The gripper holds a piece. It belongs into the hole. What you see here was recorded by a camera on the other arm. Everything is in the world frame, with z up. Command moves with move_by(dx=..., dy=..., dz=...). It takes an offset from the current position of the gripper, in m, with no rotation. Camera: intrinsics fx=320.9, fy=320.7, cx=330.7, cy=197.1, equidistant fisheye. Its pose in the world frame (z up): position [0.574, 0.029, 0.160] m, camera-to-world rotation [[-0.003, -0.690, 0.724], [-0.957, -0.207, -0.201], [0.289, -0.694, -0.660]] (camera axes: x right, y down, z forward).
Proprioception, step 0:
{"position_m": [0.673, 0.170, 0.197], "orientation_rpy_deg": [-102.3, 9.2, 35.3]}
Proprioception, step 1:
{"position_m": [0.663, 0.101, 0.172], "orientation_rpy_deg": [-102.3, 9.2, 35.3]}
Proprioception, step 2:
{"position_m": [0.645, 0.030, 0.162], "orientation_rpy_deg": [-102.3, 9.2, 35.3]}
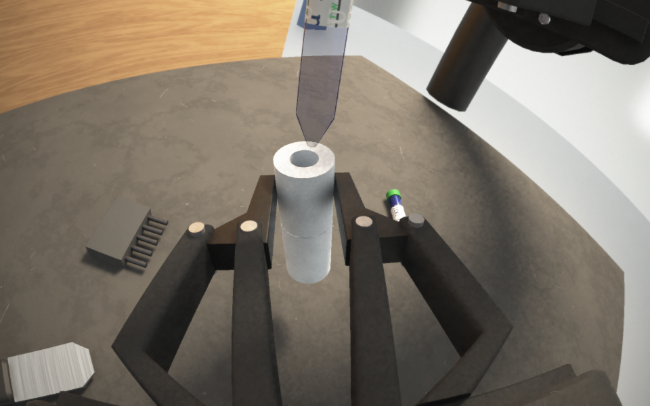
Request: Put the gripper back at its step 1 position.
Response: move_by(dx=0.018, dy=0.071, dz=0.010)
